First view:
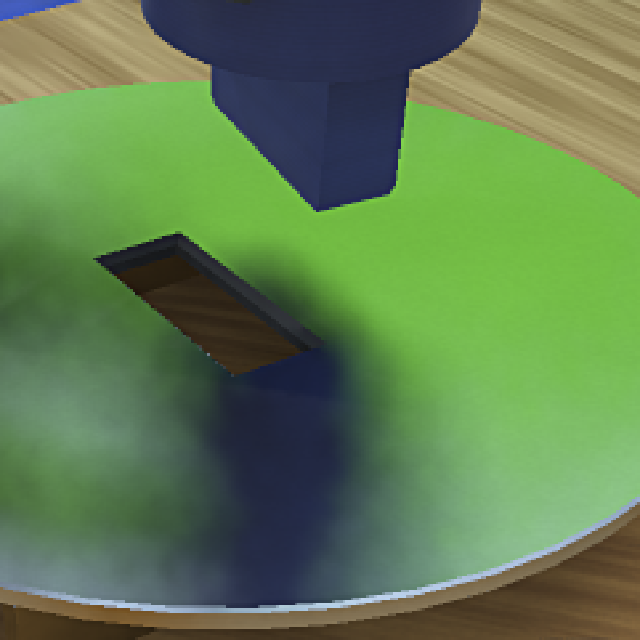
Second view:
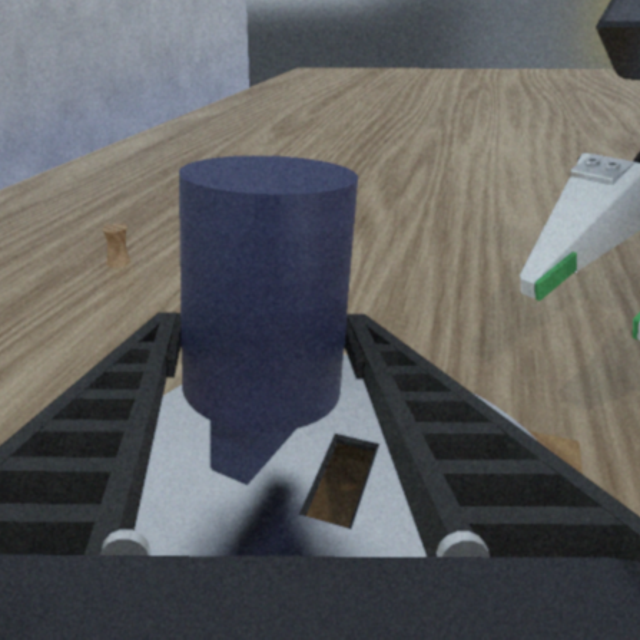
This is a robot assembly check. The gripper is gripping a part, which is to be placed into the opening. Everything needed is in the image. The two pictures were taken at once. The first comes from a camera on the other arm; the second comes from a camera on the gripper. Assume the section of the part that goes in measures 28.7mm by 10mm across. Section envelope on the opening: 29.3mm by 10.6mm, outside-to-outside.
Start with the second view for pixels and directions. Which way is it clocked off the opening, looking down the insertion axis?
Clockwise

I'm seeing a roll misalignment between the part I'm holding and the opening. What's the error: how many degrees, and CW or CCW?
8° CW

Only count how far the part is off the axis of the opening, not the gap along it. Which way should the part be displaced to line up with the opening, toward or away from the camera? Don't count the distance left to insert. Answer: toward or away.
away

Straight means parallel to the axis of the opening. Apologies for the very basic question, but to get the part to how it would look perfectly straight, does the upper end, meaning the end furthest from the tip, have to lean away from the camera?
No

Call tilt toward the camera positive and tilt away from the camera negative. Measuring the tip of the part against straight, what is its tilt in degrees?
+3°

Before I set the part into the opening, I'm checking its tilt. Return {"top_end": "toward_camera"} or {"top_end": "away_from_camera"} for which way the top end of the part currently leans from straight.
{"top_end": "away_from_camera"}

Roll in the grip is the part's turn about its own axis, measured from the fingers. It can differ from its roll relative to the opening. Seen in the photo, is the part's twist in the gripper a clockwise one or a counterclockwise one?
It's a clockwise twist.

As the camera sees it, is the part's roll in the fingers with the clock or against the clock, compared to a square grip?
with the clock

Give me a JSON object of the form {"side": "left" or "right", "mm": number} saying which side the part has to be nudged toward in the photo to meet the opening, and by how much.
{"side": "right", "mm": 20.6}

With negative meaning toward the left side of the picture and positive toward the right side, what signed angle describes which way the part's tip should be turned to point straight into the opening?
+3°
